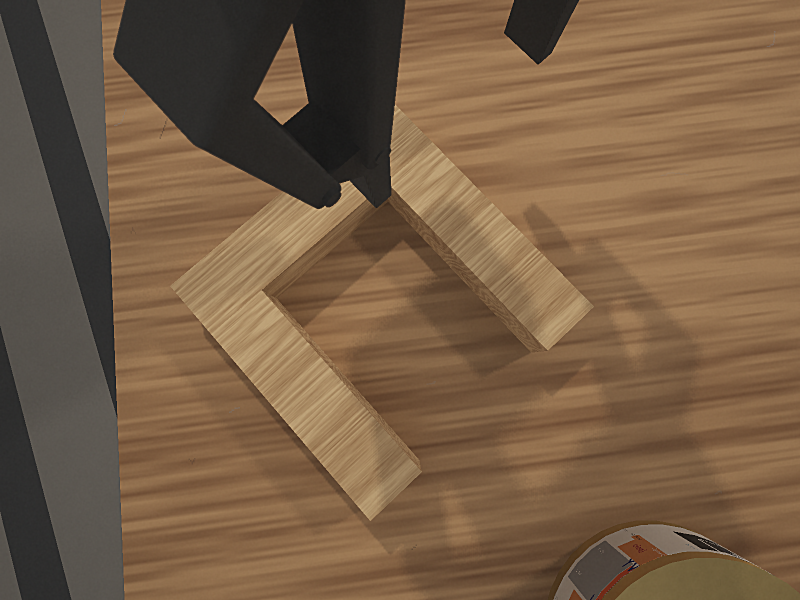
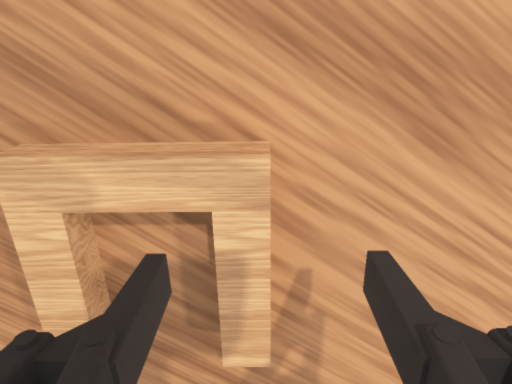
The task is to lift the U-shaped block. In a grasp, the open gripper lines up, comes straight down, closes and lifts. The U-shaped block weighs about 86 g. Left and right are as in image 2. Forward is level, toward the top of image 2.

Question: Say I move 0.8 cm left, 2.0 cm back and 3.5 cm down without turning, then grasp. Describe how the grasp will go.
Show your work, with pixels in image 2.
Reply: Open fingertips: (176, 264) and (319, 262)
Their height above the table: 1.8 cm
Way in: clear.
The fingers overlap it by 0.3 cm from their tips.
Width at the pads: 2.3 cm
Once gripped, the pads press on it head-on.
Weight: about 86 g
Center of mass: (151, 245), 4.3 cm horizontally from the middle of where it's gripped
The pads can hold that.
Answer: It's held firmly, and lifts cleanly.

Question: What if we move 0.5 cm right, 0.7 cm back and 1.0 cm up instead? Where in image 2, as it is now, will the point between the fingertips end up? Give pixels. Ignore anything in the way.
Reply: (282, 312)

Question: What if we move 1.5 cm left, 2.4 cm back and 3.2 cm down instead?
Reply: (231, 275)

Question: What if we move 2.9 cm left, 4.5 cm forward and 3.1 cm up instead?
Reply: (120, 172)

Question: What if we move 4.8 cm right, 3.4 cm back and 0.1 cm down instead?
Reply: (396, 349)
